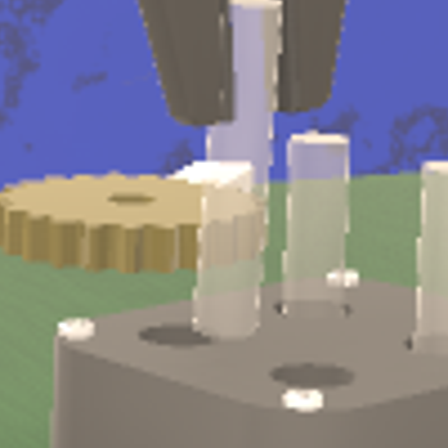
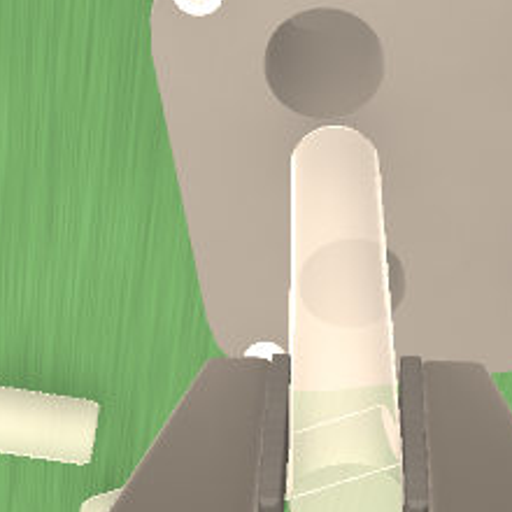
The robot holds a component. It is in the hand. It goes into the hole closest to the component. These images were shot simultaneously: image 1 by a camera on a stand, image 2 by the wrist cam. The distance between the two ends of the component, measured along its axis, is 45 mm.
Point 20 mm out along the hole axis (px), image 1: (185,192)
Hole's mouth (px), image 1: (180,335)
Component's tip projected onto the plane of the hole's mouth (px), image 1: (224,349)
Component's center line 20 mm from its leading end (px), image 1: (235,186)
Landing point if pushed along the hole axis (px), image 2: (333,146)
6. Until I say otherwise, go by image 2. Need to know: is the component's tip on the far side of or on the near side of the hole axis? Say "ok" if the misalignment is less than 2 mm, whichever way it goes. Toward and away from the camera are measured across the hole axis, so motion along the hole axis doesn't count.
Far side
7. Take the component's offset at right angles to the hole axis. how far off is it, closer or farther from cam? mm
farther, 8.9 mm
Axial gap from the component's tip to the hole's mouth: 0.0026 m
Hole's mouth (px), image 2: (324,64)
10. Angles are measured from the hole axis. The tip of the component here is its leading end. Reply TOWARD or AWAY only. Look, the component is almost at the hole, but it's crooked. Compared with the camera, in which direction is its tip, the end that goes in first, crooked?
TOWARD
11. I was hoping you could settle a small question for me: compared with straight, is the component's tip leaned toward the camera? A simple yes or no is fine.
Yes
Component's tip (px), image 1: (224,330)
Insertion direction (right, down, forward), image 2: [-0.05, -0.60, 0.80]
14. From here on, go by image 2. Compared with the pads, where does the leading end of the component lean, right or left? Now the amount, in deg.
Left, 2°
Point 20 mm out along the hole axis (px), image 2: (330,170)
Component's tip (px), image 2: (334,159)
